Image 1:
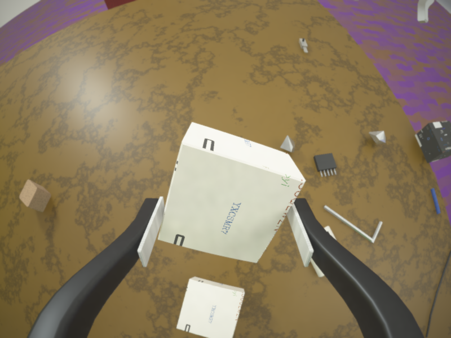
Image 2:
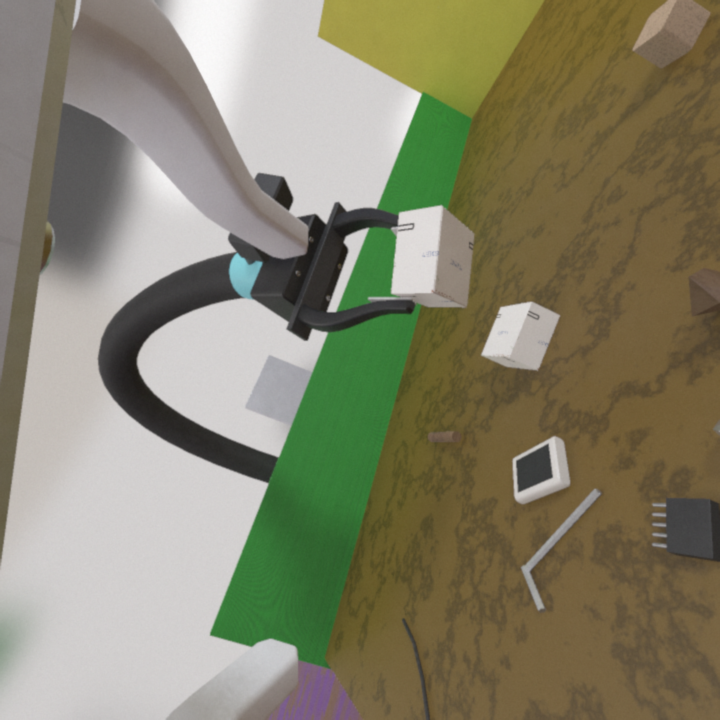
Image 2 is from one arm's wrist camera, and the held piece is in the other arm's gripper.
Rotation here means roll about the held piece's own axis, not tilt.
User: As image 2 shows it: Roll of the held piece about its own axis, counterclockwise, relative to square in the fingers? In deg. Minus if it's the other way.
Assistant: 19

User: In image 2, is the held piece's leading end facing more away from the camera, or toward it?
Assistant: Toward

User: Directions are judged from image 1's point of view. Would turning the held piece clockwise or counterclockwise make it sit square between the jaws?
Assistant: Counterclockwise
